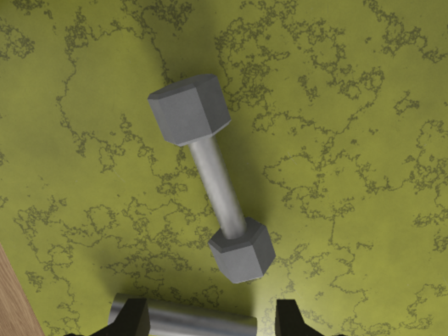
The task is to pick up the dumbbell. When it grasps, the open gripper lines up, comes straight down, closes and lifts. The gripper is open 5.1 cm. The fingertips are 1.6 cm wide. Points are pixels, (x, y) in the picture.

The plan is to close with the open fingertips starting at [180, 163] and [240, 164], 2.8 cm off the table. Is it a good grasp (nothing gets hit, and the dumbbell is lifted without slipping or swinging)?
No
